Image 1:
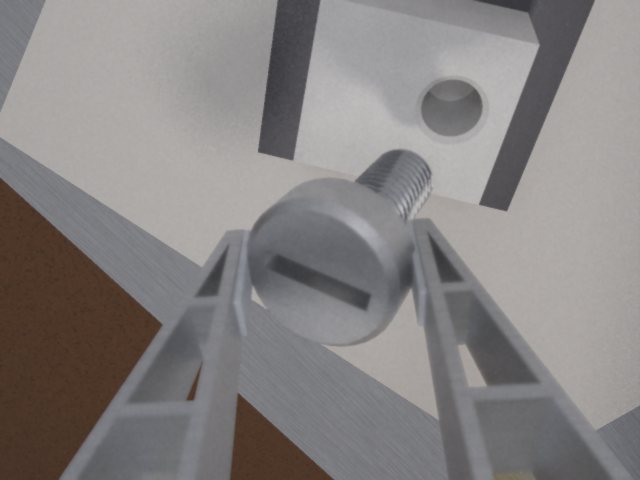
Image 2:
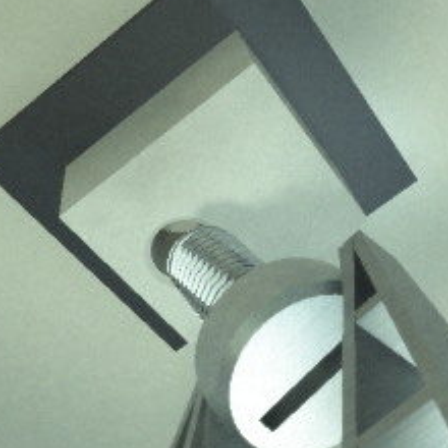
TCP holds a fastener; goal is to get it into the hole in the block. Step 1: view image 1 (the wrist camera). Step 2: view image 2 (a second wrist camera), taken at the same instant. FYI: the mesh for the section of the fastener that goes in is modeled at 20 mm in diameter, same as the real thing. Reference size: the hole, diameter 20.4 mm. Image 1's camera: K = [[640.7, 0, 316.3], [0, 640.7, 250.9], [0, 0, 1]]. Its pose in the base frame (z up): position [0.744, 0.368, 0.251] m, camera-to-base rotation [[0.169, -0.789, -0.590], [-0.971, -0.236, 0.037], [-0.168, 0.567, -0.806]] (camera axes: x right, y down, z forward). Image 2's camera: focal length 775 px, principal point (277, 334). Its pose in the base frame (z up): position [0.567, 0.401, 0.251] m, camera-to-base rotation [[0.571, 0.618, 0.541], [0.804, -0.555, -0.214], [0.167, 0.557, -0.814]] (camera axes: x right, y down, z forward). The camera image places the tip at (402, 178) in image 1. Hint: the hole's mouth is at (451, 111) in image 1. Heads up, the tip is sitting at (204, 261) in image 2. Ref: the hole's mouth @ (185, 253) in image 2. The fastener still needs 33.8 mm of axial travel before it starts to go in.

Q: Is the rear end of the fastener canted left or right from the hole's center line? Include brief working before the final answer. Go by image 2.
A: Tip at (204, 261)
50 mm back along its center line: (284, 346)
If it were straight, that would be at (226, 380)
The difference has a component of 62.8 px right
At about 4.97 px/mm, that's 62.8 / 4.97 = 12.6 mm
Its rear end leans asin(12.6 / 50) = 15° that way, so its tip points left
Answer: Right

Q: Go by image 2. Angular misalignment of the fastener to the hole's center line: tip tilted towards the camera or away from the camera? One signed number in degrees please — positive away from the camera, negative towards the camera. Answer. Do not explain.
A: 5

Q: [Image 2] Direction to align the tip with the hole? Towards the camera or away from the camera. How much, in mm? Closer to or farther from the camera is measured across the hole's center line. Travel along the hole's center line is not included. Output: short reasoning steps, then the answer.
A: Image 2: tip at (204, 261), hole at (185, 253)
Image 1: tip at (402, 178), hole at (451, 111)
Let g be the gap along the axis, d the offset away from image 2's camera, and s the offset to the right in image 2
s ≈ 4.8 mm
In image 2 it looks 2.5 mm out along the axis: 0.47 g + 0.88 d - 0.02 s = 2.5
In image 1 it looks 19.2 mm out along the axis: 0.38 g - 0.63 d - 0.68 s = 19.2
Solving: g = 33.9 mm, d = -15.2 mm
Answer: 15.2 mm away
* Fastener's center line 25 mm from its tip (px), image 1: (375, 211)
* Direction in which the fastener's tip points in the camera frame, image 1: [0.41, -0.45, 0.80]
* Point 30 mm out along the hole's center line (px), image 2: (193, 306)
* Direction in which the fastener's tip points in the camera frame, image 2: [-0.40, -0.42, 0.81]
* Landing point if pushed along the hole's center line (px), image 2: (193, 205)
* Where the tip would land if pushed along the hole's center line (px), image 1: (408, 131)
